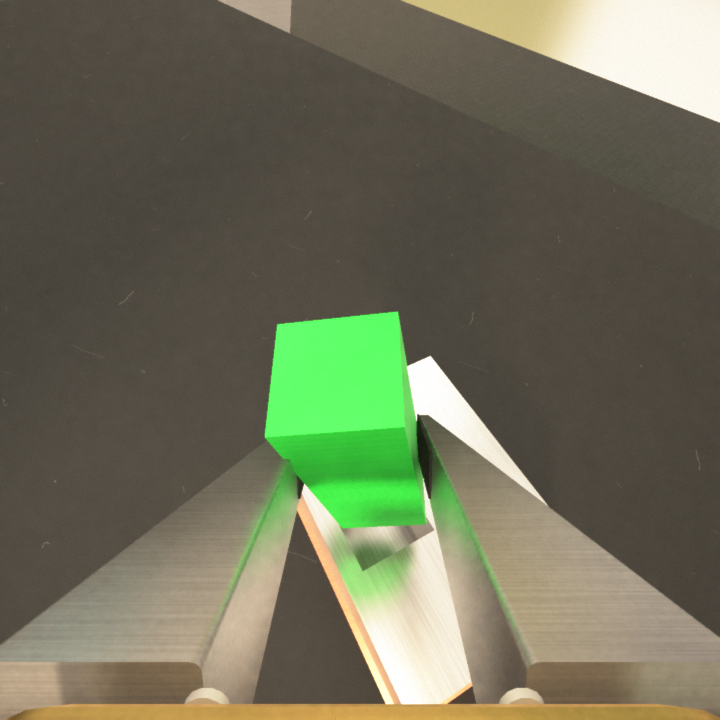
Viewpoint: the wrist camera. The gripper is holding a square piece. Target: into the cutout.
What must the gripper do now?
Tilt the square piece's rear end 9° right and 6° to the far side, pivoting on its tip. Twist it 28° counterclockwise, as seen from its rear end. Move the square piece 3.0 mm to the near side. Then guide it straight in.
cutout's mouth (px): (379, 513)
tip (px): (382, 484)
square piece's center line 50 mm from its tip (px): (362, 436)
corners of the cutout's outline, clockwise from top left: (325, 498), (393, 463), (434, 530), (362, 571)
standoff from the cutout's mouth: 25.3 mm
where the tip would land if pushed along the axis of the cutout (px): (381, 507)
